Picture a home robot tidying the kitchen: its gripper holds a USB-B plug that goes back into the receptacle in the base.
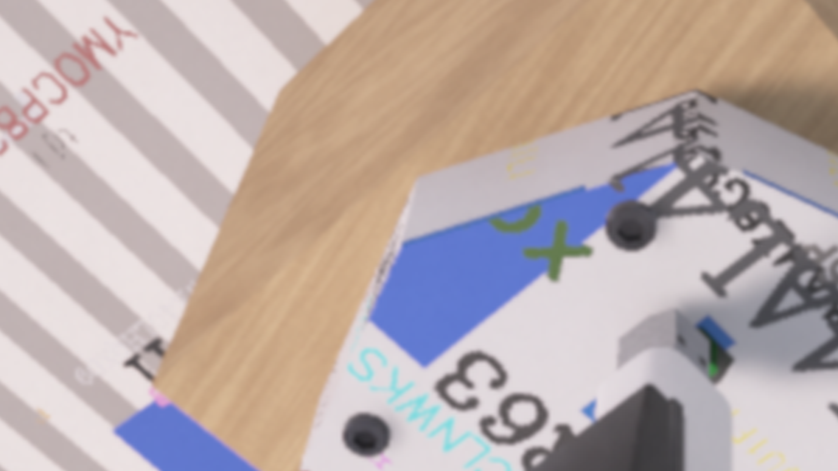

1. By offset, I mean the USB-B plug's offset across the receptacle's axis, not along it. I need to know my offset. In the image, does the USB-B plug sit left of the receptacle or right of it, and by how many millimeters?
Left of it, 2.7 mm

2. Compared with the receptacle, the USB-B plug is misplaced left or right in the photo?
Left

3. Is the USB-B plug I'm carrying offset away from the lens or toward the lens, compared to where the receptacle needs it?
It's offset toward the lens.

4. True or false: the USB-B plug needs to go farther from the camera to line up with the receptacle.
True

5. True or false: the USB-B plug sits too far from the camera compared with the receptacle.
False
